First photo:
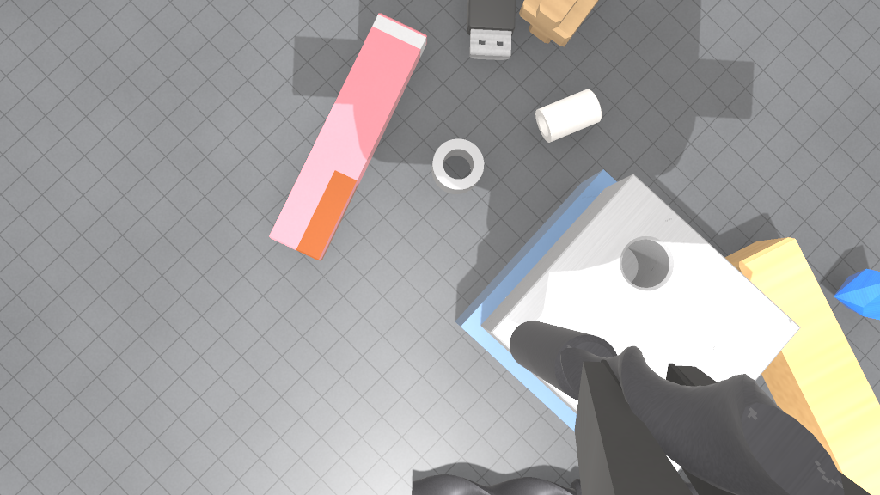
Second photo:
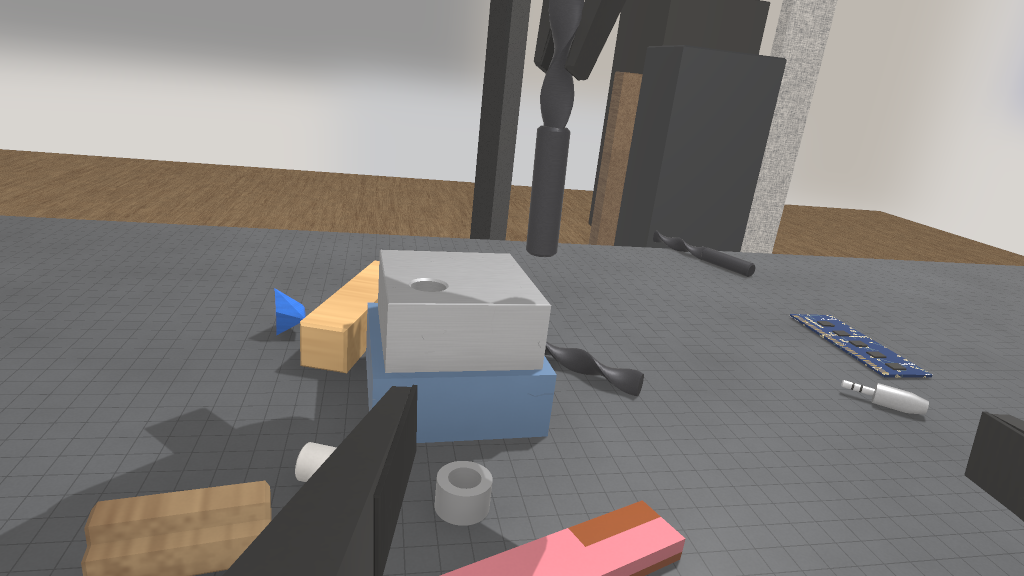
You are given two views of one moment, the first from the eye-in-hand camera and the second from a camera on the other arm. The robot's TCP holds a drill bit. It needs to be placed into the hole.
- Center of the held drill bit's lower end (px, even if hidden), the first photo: (532, 344)
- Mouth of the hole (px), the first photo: (646, 263)
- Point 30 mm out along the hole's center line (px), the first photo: (697, 258)
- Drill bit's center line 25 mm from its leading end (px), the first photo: (560, 356)
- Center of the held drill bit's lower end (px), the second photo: (541, 253)
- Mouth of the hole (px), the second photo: (428, 284)
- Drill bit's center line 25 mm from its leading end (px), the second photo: (548, 183)
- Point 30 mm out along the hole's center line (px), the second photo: (433, 203)
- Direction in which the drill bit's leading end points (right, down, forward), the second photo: [-0.08, 0.94, 0.32]
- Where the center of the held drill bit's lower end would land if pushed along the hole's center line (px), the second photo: (535, 297)
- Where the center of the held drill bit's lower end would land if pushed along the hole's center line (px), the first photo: (520, 338)

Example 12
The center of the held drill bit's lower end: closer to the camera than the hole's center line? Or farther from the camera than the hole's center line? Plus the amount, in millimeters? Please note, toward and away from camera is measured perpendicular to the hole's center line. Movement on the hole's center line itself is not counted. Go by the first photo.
32.1 mm closer

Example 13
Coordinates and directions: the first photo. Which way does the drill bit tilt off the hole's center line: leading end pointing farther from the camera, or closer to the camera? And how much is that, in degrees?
2° closer

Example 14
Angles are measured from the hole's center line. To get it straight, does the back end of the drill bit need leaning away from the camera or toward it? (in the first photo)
Toward the camera
